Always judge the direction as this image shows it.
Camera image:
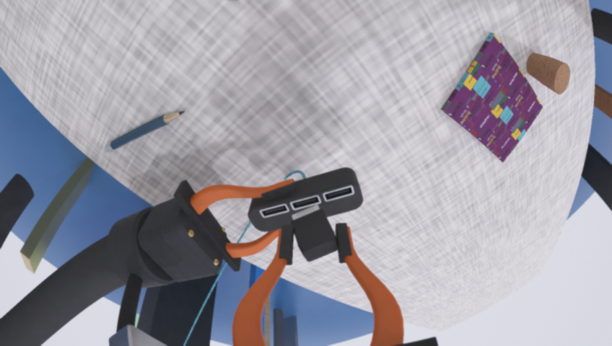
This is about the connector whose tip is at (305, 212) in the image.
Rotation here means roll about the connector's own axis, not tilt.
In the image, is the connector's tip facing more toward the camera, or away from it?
Away
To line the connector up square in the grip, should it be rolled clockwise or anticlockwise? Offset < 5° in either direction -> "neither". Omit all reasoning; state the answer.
Clockwise
